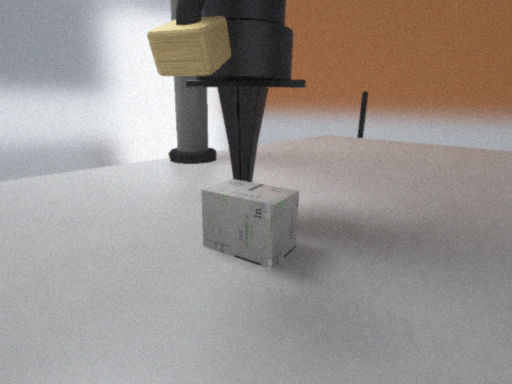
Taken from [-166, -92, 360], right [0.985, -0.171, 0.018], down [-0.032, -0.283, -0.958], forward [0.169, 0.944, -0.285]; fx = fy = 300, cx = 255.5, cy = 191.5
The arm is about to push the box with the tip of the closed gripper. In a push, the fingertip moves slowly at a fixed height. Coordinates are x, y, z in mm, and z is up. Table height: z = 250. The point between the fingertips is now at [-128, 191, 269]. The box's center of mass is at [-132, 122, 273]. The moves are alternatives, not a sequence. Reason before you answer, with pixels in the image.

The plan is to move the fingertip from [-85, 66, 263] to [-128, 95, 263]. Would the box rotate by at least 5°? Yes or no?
Center of mass: [250, 219]
Path: [336, 263] to [261, 247]
Looking along the push, its line passes 20 mm left of the center of mass.
Pushing on the left turns it clockwise.
Answer: Yes

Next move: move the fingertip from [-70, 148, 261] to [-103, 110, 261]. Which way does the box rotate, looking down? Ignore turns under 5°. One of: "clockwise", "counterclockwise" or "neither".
Center of mass: [250, 219]
Path: [313, 218] to [289, 238]
Looking along the push, its line passes 29 mm left of the center of mass.
Pushing on the left turns it clockwise.
Answer: clockwise

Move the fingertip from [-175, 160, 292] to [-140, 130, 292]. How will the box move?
Center of mass: [250, 219]
Path: [194, 184] to [238, 193]
Looking along the push, its line passes 1 mm left of the center of mass.
That leaves almost no lever to turn it.
Answer: It slides along with almost no turn.
